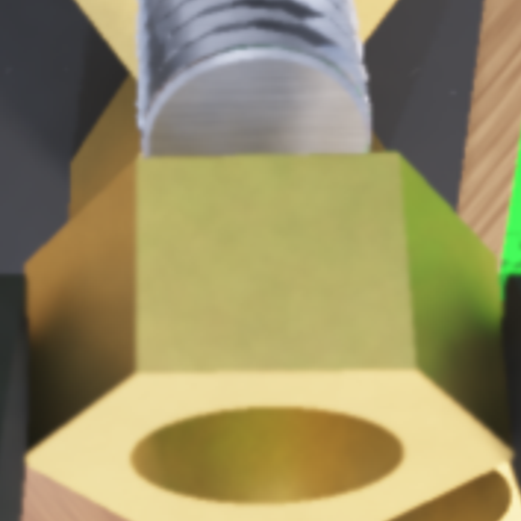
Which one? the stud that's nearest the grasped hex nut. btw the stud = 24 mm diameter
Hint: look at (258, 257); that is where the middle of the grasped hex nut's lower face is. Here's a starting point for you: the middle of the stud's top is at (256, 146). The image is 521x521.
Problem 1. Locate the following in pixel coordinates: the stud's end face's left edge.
(148, 156)
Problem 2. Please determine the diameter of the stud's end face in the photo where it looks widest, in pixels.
217
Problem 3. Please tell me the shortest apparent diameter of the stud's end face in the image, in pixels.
168
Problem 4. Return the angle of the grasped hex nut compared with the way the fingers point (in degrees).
40
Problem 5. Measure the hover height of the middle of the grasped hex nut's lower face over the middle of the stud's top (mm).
15
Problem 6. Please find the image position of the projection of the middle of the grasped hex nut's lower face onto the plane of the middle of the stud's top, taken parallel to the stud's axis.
(250, 154)
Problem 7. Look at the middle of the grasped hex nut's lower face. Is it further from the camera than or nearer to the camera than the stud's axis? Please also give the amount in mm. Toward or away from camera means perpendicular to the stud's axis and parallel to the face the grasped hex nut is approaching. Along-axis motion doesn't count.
1 mm further
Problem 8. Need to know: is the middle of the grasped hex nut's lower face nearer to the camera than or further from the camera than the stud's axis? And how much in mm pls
1 mm further
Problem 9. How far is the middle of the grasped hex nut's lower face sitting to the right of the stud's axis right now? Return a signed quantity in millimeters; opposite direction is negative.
-1
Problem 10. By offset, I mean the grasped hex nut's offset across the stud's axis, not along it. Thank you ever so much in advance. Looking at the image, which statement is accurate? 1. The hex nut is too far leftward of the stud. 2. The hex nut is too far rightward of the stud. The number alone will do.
1
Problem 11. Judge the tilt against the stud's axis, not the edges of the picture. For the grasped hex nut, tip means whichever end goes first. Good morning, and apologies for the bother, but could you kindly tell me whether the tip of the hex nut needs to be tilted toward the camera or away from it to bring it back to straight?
Away
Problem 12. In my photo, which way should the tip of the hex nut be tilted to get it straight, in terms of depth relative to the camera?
Away from the camera
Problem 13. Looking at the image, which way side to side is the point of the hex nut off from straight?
Right
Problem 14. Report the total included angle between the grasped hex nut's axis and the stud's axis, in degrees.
20
